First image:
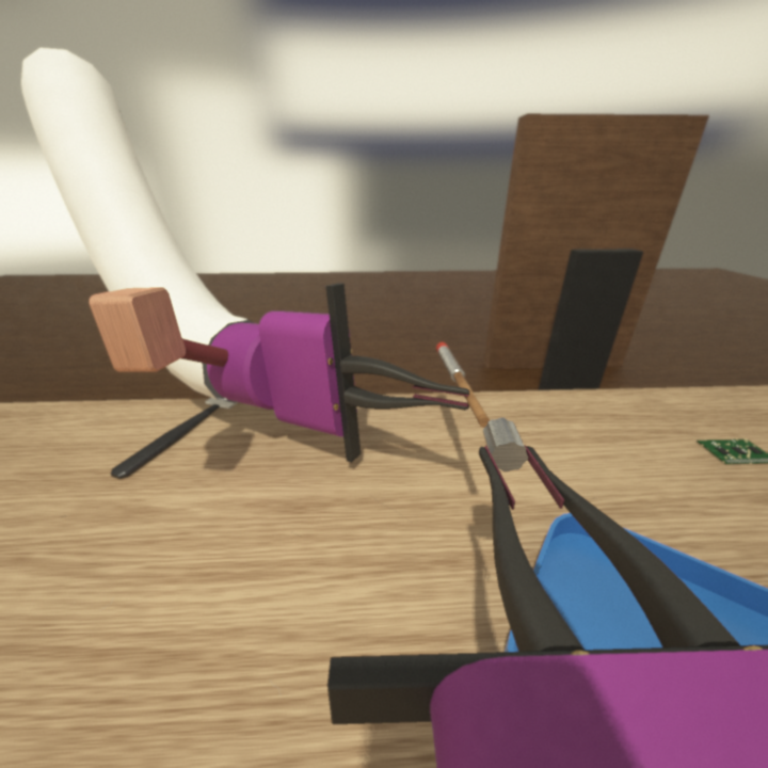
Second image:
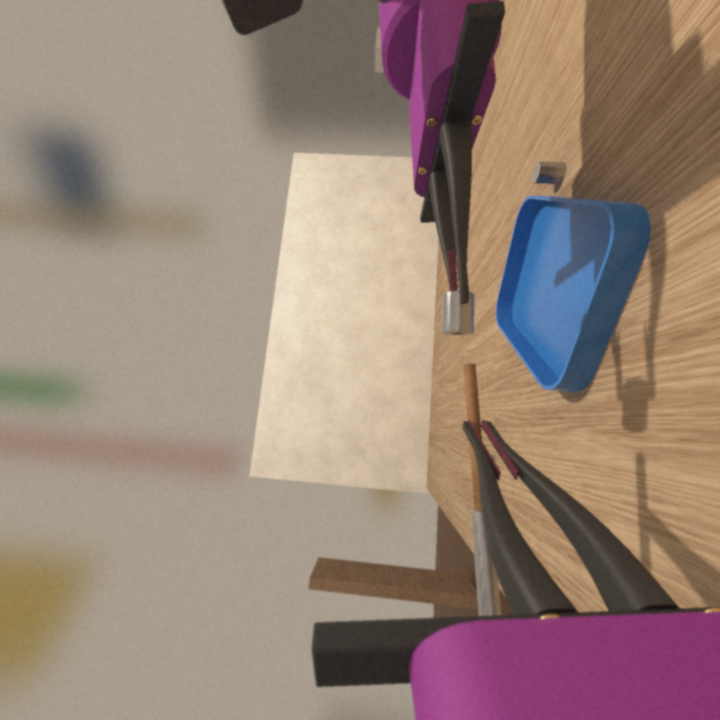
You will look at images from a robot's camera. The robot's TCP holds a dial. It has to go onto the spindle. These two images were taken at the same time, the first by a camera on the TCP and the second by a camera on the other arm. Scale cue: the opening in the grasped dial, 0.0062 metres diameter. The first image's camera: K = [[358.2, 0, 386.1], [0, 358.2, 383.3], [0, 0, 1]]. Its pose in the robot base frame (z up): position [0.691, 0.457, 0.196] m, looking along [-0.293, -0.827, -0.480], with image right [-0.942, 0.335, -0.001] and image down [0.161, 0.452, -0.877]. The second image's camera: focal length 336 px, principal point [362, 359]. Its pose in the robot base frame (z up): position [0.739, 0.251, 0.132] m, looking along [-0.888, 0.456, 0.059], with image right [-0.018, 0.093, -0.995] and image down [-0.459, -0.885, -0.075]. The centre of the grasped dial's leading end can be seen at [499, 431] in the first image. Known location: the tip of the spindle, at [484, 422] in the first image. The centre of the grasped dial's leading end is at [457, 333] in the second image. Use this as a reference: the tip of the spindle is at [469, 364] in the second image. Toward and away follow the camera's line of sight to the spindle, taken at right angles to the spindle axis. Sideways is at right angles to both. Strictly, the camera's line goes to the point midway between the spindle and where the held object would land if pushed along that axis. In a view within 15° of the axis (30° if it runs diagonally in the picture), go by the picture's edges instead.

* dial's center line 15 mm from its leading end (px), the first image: [506, 450]
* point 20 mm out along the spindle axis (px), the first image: [496, 443]
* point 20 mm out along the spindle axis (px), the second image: [466, 324]
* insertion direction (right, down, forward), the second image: [0.03, 0.99, -0.16]
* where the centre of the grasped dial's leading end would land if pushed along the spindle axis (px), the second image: [460, 365]
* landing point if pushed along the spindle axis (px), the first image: [489, 415]
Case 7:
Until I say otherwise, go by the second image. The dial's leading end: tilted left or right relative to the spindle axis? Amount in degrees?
left, 5.2 degrees
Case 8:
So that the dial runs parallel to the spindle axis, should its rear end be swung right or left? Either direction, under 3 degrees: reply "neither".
left
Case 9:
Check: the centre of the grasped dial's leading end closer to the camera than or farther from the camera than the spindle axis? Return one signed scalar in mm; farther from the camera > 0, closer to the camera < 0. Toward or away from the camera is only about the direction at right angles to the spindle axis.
+1
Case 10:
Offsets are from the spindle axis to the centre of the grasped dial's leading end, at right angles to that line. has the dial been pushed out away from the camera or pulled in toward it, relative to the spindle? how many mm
pushed out away from the camera, 1 mm
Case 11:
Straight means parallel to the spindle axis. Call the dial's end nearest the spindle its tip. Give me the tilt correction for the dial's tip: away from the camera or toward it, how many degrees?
Toward the camera, 4.5°
